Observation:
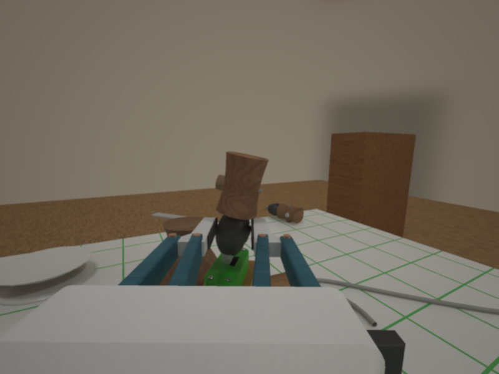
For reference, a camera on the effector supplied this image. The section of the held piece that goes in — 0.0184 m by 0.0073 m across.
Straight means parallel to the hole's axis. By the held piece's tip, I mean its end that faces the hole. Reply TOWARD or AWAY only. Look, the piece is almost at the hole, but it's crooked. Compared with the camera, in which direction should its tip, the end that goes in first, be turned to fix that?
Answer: TOWARD

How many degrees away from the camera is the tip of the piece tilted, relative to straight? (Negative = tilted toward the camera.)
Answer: 2.5°

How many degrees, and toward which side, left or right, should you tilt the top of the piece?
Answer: 10.6 degrees, left

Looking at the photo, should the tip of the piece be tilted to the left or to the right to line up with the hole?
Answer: To the right.

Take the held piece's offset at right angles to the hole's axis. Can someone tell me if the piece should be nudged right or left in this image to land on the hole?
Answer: It should be nudged right.

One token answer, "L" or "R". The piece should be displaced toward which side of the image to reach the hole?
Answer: R

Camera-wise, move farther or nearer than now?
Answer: Farther

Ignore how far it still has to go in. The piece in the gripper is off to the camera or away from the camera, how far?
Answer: To the camera, 7 mm.

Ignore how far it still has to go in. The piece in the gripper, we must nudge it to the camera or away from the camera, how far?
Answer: Away from the camera, 7 mm.
